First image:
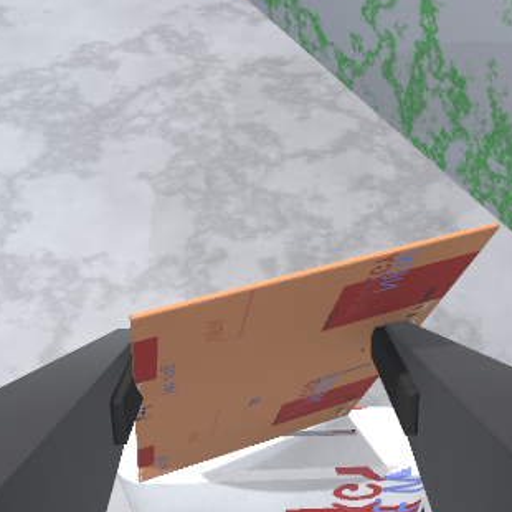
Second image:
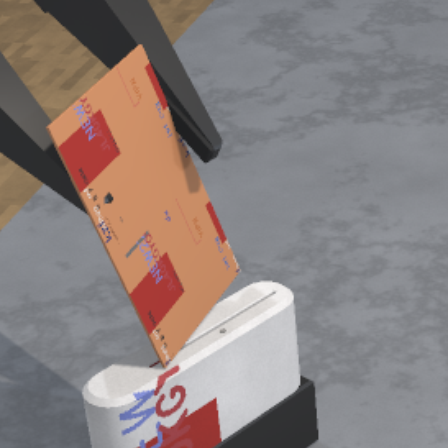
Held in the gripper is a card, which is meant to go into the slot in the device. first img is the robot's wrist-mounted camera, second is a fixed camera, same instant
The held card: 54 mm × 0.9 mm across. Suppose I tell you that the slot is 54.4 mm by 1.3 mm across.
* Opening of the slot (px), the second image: (214, 327)

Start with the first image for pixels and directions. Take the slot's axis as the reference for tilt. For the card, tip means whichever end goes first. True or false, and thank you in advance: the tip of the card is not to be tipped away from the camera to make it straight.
True

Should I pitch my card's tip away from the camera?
No.
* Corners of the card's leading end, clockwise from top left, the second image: (236, 273), (239, 273), (168, 366), (165, 366)

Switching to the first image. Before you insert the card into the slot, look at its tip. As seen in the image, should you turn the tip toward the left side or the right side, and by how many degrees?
The right side, 8.4 degrees

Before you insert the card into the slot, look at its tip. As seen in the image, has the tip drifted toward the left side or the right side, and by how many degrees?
The left side, 8.4 degrees

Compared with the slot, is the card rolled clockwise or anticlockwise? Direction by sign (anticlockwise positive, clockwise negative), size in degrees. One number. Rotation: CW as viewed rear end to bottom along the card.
20.0

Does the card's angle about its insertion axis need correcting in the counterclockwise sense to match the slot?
No.
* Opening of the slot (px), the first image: (246, 434)
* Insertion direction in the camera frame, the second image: [0.00, 0.87, 0.50]

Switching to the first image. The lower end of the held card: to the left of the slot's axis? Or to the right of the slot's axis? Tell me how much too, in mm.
Right, 0.2 mm
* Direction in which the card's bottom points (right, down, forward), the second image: [0.28, 0.84, 0.47]

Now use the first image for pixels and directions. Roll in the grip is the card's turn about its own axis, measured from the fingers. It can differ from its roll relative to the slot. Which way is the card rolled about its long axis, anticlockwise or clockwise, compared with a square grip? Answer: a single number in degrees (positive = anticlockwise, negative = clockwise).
19.0
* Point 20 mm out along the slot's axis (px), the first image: (243, 389)
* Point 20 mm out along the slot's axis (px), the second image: (208, 274)
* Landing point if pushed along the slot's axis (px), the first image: (248, 450)
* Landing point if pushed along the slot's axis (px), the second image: (204, 323)

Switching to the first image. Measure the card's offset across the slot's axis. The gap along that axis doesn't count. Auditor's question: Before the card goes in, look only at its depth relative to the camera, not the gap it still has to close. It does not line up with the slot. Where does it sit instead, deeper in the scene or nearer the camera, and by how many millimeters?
Nearer the camera, 4.4 mm

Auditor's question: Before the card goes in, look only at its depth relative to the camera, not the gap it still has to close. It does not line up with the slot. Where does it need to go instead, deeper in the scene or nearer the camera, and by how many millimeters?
Deeper in the scene, 4.4 mm
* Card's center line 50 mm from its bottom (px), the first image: (283, 368)
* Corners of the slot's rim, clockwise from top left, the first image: (140, 435), (351, 428), (351, 433), (140, 440)
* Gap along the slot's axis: 2.2 mm
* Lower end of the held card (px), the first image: (247, 445)
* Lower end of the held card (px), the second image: (204, 317)
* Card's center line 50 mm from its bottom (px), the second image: (143, 186)
